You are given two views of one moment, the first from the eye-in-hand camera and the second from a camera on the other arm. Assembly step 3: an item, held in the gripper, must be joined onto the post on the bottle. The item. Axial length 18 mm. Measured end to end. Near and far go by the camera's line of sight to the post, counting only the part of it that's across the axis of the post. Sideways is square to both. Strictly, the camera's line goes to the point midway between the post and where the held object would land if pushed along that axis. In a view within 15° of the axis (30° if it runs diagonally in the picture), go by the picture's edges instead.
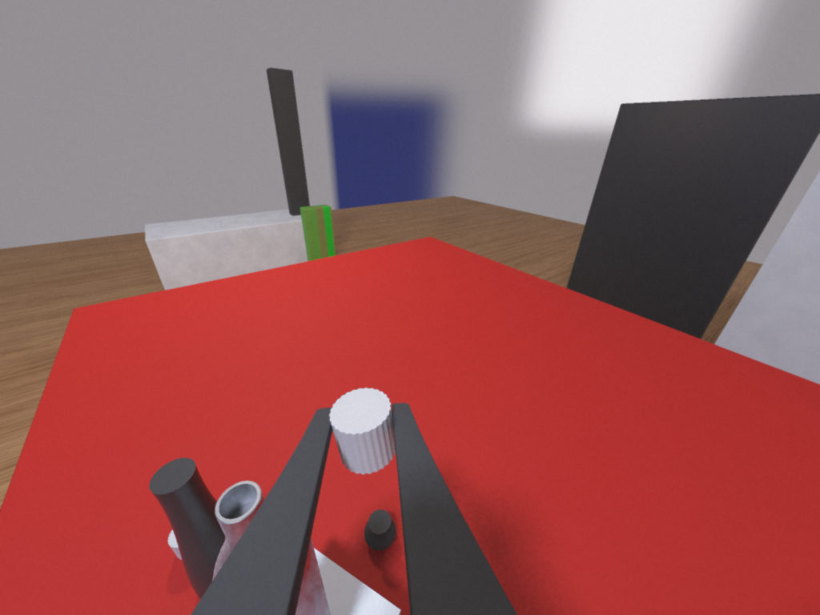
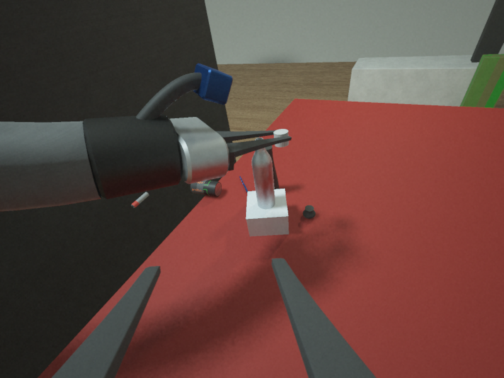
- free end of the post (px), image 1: (238, 500)
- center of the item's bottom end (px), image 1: (368, 447)
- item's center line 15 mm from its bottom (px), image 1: (361, 415)
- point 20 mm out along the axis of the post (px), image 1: (219, 455)
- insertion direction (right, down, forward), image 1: [-0.02, 0.87, 0.49]
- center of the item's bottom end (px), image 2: (281, 144)
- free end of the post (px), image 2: (259, 139)
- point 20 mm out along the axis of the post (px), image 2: (257, 126)
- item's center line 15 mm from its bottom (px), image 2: (281, 133)
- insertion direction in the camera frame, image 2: [0.12, 0.76, 0.64]
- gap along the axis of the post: 2 mm
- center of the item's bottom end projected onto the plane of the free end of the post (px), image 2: (282, 145)
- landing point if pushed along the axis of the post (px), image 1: (369, 452)
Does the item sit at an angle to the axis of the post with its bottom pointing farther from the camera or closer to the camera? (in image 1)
closer
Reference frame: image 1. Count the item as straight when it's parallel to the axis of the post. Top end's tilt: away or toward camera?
away
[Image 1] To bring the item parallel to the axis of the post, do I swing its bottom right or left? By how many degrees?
left, 5 deg
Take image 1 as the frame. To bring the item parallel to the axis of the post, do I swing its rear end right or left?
right
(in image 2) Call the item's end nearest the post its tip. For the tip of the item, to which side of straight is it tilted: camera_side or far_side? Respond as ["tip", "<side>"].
["tip", "camera_side"]
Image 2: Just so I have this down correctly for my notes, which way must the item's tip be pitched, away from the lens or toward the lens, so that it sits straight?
Away
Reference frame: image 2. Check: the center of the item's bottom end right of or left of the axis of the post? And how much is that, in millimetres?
right, 31 mm
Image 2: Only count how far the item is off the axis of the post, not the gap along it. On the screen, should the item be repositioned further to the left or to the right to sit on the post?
It should be repositioned further to the left.
